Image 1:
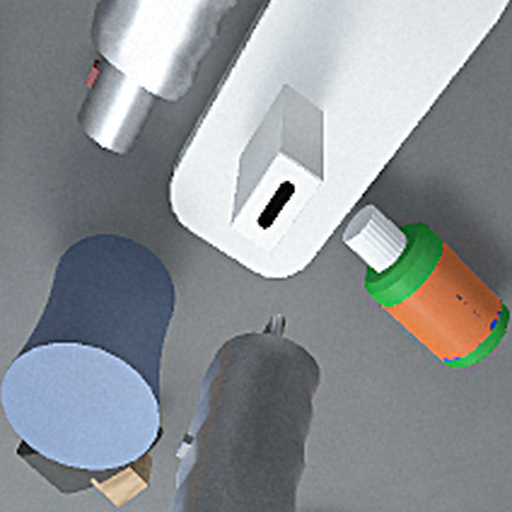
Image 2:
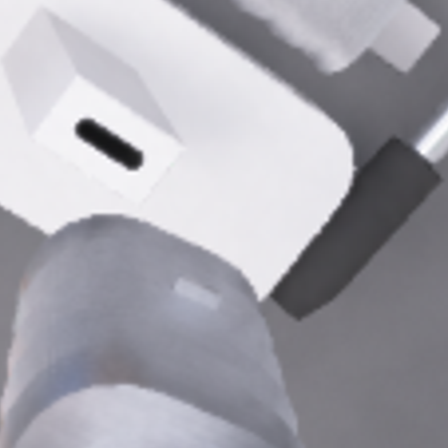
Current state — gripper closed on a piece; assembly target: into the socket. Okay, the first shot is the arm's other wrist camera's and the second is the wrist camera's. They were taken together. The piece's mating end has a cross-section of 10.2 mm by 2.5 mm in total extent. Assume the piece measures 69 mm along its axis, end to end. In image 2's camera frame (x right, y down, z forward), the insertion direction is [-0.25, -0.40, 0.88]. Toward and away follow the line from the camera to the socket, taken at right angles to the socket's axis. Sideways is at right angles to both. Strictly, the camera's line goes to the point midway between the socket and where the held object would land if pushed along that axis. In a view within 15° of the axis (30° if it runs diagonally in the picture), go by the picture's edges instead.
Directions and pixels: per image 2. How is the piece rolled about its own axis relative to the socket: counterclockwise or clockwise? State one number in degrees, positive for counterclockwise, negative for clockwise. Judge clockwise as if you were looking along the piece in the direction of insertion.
+11

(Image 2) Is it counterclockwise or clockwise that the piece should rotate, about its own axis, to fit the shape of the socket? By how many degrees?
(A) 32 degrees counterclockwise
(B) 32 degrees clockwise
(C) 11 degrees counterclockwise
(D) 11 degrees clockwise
D

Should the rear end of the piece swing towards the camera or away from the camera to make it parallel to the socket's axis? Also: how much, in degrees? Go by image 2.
11 degrees away

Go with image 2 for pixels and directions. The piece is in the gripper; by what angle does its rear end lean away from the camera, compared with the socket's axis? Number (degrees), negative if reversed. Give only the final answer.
-11

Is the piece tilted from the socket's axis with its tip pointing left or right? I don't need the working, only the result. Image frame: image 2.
Right

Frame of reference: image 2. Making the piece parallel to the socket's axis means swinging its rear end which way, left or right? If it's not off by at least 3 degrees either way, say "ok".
Right
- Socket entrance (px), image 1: [275, 205]
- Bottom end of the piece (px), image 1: [269, 333]
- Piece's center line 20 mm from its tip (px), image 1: [250, 420]
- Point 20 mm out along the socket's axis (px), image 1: [271, 257]
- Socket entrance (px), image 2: [110, 144]
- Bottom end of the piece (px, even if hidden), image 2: [138, 275]
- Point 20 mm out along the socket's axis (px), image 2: [140, 204]
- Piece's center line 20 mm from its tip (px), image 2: [144, 344]
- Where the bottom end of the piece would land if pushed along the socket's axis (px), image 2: [79, 147]
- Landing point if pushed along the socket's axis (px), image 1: [276, 225]

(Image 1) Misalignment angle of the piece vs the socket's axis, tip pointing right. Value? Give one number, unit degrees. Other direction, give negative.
+6

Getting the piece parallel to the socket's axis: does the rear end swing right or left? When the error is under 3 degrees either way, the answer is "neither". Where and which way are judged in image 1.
Right
